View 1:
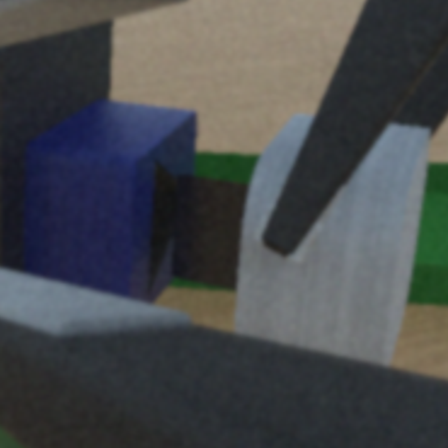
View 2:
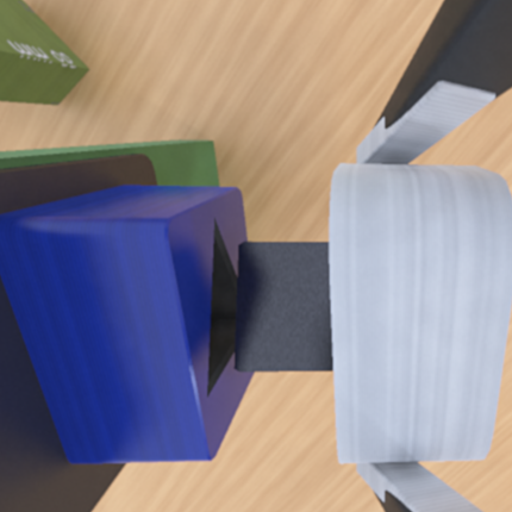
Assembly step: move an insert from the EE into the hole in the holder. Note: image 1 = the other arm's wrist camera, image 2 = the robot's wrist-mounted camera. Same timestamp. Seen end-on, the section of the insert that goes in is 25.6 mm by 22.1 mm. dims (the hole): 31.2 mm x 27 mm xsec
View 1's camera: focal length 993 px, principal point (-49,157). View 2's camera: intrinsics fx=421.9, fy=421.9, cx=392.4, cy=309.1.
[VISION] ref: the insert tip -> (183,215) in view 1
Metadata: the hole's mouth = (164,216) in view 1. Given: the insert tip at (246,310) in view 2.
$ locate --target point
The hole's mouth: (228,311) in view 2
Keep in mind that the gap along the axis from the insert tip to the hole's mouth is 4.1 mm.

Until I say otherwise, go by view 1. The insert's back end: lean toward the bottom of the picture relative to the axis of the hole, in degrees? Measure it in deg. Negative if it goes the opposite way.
-0.1
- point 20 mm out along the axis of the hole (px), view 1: (251,231)
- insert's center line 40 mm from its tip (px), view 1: (366,247)
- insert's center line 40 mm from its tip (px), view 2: (434,309)
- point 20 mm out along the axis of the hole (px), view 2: (322,311)
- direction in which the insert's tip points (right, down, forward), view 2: [-1.00, 0.00, -0.06]
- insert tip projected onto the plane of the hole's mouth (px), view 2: (226,310)
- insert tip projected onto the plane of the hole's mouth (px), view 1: (166,212)

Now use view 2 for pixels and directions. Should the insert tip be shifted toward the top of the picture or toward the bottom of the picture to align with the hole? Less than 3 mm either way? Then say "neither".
neither
